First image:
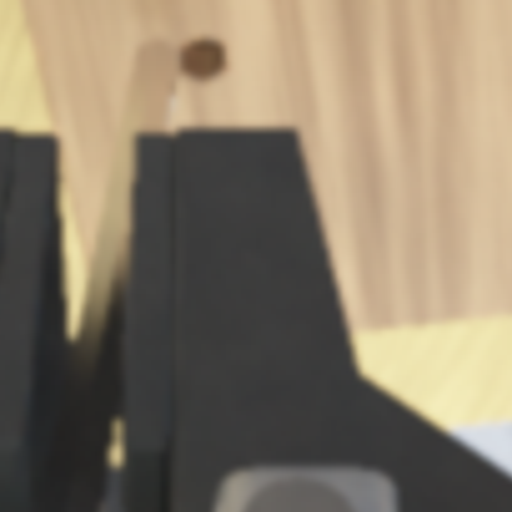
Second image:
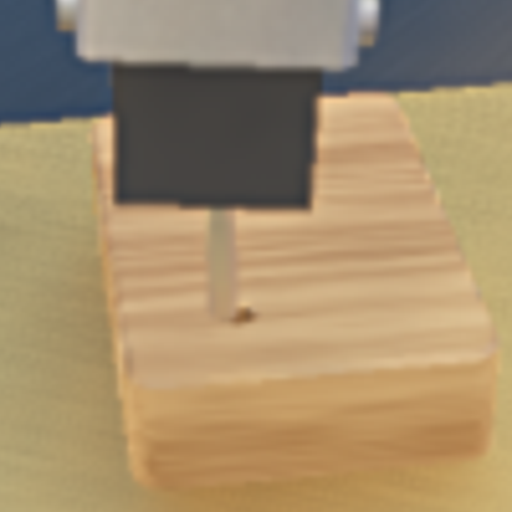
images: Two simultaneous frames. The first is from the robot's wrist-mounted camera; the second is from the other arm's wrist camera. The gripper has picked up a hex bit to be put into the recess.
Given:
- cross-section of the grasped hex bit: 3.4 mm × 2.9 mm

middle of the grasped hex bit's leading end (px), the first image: (158, 56)
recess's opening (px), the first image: (203, 60)
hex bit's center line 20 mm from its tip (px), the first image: (121, 247)
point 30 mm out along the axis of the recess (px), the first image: (205, 371)
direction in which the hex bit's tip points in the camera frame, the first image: [0.09, -0.51, 0.86]
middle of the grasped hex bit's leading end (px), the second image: (223, 314)
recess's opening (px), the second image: (240, 314)
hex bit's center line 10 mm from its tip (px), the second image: (220, 241)
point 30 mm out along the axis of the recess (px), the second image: (234, 74)
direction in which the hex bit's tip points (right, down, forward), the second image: [0.05, 0.77, 0.64]
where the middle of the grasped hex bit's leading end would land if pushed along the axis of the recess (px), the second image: (224, 330)
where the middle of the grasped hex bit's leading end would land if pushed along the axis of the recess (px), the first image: (158, 39)

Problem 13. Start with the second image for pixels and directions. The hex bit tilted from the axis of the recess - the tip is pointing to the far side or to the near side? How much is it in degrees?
far side, 5°

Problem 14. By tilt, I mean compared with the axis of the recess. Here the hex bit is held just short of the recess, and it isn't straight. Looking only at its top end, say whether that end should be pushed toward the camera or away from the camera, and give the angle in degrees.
Away from the camera, 5°

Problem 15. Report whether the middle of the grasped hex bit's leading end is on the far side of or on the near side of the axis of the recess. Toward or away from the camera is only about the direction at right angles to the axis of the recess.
near side

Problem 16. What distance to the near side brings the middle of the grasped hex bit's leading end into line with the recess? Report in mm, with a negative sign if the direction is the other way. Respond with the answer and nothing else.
-3

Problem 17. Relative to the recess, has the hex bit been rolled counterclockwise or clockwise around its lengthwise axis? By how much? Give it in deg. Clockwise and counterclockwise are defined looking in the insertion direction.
Hard to tell from this view: somewhere between 28° clockwise and 1° counterclockwise. I'd look again from closer, or from another side.

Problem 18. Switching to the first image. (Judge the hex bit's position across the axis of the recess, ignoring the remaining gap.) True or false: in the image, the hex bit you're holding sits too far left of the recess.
True

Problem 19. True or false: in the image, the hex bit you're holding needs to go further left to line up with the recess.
False
